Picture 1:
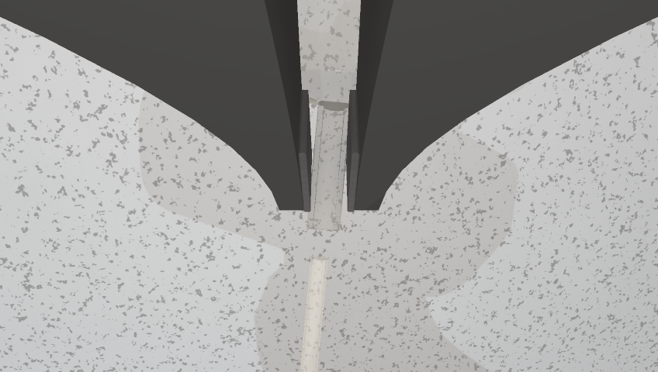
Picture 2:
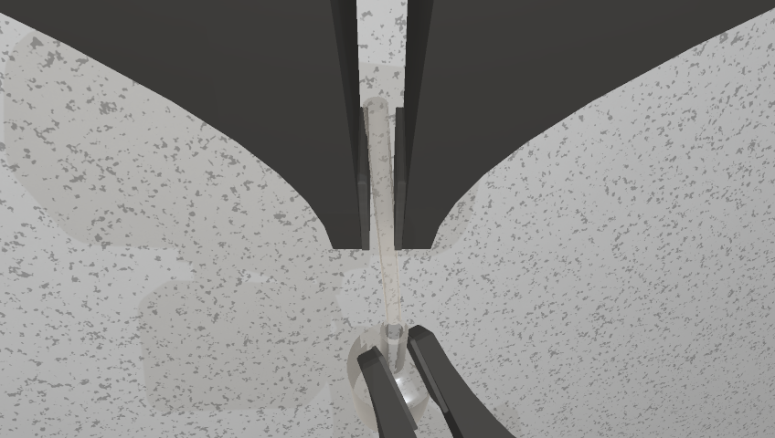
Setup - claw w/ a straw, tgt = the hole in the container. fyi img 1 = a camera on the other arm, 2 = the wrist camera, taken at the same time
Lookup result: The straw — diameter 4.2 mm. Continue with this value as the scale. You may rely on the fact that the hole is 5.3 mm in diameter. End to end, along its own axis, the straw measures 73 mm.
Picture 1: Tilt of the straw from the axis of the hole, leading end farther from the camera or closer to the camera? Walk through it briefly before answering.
Leading end at (319, 258)
20 mm back along its center line: (311, 336)
If it were straight, that would be at (311, 340)
The difference has a component of 3.4 px farther from the camera
At about 1.18 px/mm, that's 3.4 / 1.18 = 2.9 mm
Its rear end leans asin(2.9 / 20) = 8° that way, so its leading end points closer to the camera
=> closer
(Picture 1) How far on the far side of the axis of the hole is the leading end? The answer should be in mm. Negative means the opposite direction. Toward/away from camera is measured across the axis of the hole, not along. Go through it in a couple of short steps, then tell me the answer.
Picture 1: leading end at (319, 258), hole at (323, 229)
Picture 2: leading end at (393, 318), hole at (394, 330)
Let g be the gap along the axis, d the offset away from picture 1's camera, and s the offset to the right in picture 1
s ≈ -0.3 mm
In picture 1 it looks 7.0 mm out along the axis: 1.0 g - 0.04 d = 7.0
In picture 2 it looks 3.4 mm out along the axis: 0.33 g + 0.82 d - 0.47 s = 3.4
Solving: g = 7.0 mm, d = 1.1 mm
=> +1.1
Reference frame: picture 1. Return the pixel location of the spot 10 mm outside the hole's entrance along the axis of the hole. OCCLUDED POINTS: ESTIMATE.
(319, 270)
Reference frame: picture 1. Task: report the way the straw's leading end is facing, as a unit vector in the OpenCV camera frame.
[0.09, -0.99, -0.08]
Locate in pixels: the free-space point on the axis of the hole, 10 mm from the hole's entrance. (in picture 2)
(394, 318)
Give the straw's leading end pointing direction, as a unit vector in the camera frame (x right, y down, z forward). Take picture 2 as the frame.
[0.05, 0.63, 0.78]
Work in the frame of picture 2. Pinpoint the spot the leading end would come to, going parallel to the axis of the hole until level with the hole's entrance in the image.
(393, 327)
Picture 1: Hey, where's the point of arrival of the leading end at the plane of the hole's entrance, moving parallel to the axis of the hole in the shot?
(321, 229)
